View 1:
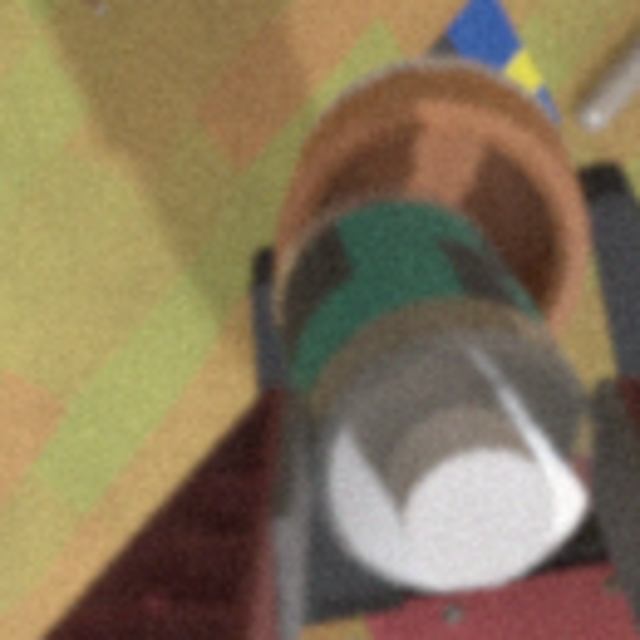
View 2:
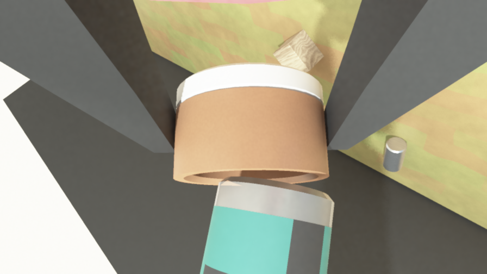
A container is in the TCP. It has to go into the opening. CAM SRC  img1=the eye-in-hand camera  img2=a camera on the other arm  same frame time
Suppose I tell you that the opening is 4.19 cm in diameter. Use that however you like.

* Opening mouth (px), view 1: (430,258)
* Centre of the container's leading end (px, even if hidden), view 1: (385,294)
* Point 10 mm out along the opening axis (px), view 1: (429,281)
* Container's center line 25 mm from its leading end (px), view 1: (410,353)
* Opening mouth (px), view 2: (250,178)
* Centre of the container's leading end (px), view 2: (275,187)
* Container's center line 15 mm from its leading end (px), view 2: (268,234)
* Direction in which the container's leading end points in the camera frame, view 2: [0.18, -0.95, 0.25]
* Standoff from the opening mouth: 3 mm
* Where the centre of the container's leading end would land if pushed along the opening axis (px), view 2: (275,177)
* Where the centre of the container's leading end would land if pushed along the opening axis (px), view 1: (386,286)
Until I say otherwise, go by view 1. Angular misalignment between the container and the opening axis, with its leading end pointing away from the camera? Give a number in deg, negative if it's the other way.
+2.1
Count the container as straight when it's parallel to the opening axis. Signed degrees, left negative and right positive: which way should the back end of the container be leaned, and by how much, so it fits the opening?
-11.1°
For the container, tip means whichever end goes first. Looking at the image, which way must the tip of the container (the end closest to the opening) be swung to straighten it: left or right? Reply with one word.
right
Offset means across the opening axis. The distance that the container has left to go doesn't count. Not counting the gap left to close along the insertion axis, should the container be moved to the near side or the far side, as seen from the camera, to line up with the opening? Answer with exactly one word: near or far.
near
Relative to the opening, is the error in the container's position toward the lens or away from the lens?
Away from the lens
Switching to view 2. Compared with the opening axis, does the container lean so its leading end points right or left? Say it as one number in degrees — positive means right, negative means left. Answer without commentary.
+11.1
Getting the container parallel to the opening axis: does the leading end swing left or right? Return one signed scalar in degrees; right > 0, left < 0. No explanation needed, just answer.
-11.1
